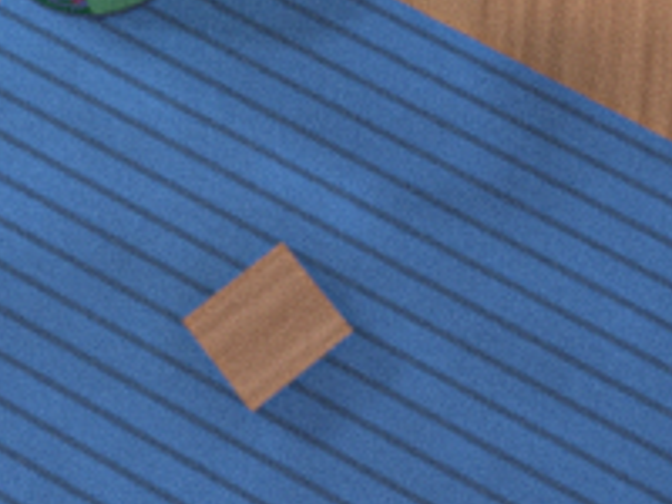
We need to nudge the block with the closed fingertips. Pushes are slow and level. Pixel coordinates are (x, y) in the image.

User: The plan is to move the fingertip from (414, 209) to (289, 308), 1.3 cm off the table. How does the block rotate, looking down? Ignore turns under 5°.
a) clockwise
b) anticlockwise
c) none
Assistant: c
